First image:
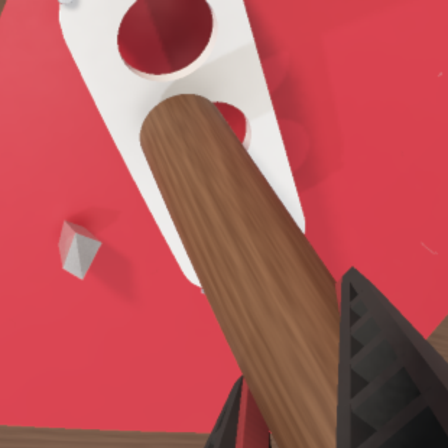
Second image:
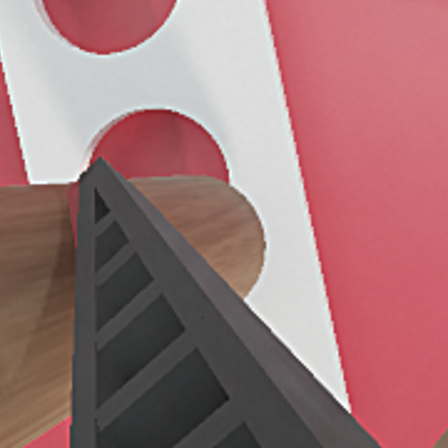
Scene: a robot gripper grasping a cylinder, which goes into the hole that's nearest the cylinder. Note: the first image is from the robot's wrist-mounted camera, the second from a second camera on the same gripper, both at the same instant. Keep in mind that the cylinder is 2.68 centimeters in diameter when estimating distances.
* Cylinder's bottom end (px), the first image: [181, 132]
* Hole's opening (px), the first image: [208, 142]
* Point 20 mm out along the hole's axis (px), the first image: [224, 172]
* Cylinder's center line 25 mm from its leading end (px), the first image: [203, 172]
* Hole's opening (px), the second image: [152, 187]
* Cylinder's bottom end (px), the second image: [194, 247]
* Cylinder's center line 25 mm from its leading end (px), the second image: [160, 258]
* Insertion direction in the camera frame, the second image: [0.27, -0.15, 0.95]
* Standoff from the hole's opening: 7.9 mm
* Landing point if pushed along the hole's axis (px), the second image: [202, 243]
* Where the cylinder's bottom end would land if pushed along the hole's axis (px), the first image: [176, 121]
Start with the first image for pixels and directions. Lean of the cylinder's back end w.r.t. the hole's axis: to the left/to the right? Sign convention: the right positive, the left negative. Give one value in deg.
2
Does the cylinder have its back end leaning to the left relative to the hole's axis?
No
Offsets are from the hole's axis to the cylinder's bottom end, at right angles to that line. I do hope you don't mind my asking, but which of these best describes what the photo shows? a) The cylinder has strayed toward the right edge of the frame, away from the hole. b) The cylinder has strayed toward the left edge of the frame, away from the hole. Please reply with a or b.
b
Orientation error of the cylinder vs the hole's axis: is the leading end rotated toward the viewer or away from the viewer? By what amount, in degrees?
1° toward
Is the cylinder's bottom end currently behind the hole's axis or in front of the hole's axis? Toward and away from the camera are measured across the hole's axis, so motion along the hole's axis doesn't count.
In front
